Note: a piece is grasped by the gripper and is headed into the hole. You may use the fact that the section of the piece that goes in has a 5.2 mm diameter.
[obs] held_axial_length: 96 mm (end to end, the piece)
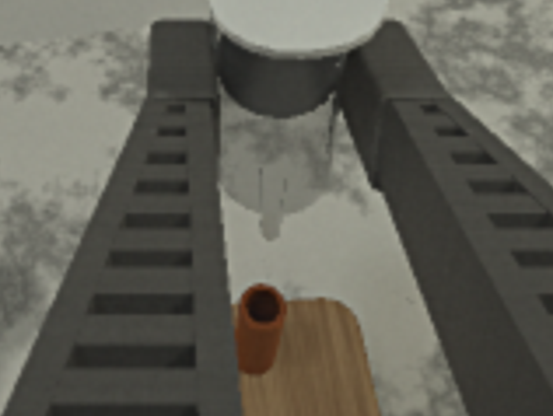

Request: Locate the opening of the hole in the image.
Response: (262, 306)

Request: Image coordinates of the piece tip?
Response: (270, 232)

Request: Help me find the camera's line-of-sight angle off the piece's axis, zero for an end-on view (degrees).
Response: 30

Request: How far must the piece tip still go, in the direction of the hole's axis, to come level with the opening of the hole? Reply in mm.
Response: 25.4 mm

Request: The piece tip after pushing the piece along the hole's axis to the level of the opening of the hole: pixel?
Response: (260, 284)

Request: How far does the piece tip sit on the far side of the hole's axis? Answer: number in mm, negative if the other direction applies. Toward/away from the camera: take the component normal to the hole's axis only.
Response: 4.8

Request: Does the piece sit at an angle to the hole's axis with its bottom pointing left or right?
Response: right

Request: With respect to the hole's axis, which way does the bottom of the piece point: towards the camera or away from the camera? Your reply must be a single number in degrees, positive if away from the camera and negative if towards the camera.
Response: -2

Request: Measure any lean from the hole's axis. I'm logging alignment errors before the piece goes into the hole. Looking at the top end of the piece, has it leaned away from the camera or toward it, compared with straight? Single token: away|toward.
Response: away

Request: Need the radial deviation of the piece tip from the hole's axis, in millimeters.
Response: 5.0
